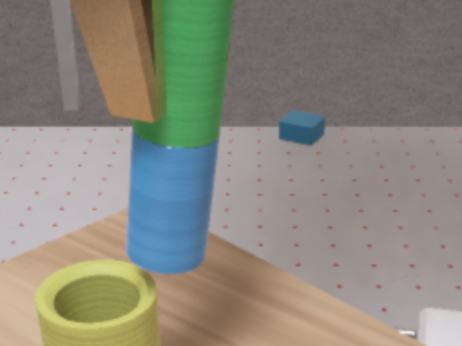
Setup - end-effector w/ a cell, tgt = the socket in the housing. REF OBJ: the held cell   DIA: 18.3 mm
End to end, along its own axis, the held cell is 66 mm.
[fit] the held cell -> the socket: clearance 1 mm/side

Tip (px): (165, 253)
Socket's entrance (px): (96, 292)
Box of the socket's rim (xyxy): [52, 268, 139, 318]
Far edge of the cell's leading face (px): (162, 232)
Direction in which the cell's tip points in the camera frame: [-0.09, 0.82, 0.56]
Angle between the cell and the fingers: 9.2 degrees
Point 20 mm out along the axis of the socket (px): (87, 216)
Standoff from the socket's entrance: 7.9 mm
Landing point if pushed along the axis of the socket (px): (167, 281)

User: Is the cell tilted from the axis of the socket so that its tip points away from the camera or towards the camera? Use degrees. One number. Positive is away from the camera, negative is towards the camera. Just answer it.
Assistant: 1.0

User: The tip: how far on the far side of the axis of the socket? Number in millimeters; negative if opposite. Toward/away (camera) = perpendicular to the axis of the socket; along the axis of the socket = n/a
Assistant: 1.8

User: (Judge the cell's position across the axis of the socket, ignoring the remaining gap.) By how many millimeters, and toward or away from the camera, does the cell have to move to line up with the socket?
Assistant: 1.8 mm toward the camera.

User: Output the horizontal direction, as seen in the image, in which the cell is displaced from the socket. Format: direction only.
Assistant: right

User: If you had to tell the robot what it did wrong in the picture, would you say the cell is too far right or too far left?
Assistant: I'd say it's too far right.

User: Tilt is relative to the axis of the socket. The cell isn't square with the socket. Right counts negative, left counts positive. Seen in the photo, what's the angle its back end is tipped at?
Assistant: -6.7°
